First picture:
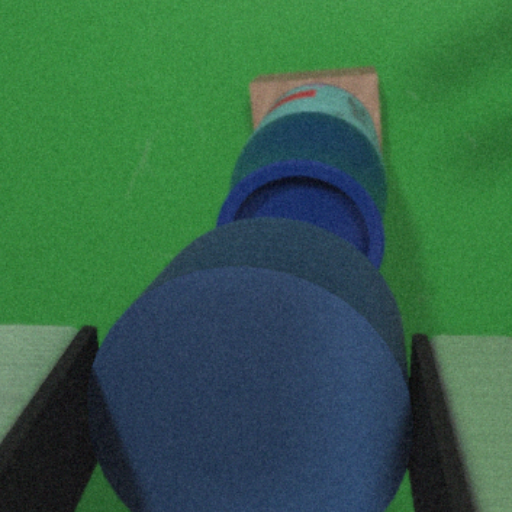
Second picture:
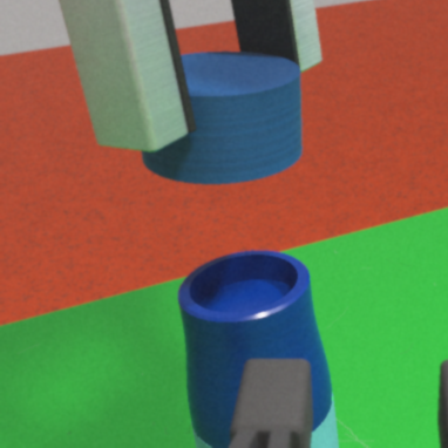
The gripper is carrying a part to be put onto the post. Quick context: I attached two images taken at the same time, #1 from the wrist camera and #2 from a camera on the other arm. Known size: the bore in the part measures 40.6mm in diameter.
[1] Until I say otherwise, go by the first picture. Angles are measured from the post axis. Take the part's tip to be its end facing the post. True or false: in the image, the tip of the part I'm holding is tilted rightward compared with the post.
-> True
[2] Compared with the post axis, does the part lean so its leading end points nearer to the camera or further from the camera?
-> Further
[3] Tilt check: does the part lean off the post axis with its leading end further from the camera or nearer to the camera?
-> Further
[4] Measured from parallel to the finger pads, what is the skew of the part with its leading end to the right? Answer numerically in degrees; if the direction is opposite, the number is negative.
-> 4
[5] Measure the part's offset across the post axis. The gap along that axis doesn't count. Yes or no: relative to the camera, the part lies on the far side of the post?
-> Yes
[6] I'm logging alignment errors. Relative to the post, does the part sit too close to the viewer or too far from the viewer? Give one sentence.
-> It sits too far from the viewer.
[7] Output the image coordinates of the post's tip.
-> (299, 243)
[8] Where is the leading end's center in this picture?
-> (273, 342)
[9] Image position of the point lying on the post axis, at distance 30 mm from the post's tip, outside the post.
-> (287, 304)
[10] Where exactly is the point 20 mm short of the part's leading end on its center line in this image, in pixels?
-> (251, 409)
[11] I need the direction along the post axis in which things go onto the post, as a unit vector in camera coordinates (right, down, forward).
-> [0.04, -0.25, 0.97]
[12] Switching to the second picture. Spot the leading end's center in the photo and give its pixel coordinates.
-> (223, 153)
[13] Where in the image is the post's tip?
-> (244, 281)
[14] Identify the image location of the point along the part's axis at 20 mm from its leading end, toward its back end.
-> (219, 84)
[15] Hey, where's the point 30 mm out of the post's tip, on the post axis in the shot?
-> (229, 190)
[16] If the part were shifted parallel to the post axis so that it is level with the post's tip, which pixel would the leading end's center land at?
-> (243, 278)
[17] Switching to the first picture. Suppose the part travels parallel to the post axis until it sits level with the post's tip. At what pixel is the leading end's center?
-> (292, 249)
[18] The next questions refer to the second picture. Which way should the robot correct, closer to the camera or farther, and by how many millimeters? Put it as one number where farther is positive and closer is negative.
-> -2.1 mm
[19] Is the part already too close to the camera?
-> No
